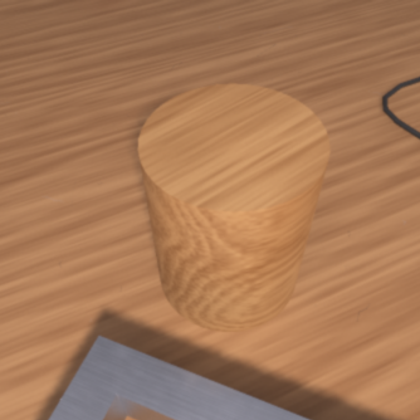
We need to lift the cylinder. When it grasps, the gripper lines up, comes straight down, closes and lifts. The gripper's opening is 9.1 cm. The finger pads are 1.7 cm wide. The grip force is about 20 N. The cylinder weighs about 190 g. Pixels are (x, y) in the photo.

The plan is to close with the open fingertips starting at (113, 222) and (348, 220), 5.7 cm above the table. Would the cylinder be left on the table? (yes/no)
no
